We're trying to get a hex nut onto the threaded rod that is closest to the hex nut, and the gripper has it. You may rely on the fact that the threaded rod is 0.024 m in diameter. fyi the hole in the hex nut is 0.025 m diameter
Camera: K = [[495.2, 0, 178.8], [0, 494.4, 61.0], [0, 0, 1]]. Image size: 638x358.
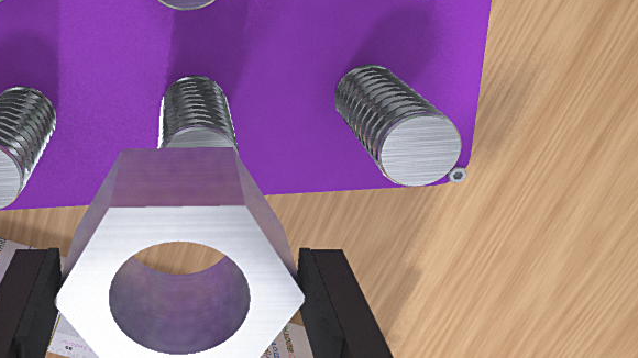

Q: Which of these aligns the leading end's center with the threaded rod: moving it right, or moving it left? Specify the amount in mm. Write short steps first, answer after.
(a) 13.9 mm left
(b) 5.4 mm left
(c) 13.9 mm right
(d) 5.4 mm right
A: Leading end at [179, 227], threaded rod at [199, 164]
Gap along the axis ≈ 33.1 mm
Pushed straight on, it lands at [179, 151]
Its miss has a component of 19.3 px left
Scale that way ≈ 3.58 px/mm
Offset = 19.3 / 3.58 = 5.4 mm
Answer: d
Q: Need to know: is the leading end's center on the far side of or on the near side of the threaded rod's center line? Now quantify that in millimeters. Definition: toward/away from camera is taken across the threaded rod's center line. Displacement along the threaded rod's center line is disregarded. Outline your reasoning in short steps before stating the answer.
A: Leading end at [179, 227], threaded rod at [199, 164]
Gap along the axis ≈ 33.1 mm
Pushed straight on, it lands at [179, 151]
Its miss has a component of 13.8 px to the near side
Scale that way ≈ 3.18 px/mm
Offset = 13.8 / 3.18 = 4.3 mm
Answer: near side, 4.3 mm
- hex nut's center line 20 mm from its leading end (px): [179, 298]
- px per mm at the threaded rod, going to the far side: 3.1
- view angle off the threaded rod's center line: 30 deg
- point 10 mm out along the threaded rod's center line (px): [200, 184]
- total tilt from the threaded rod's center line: 0 deg
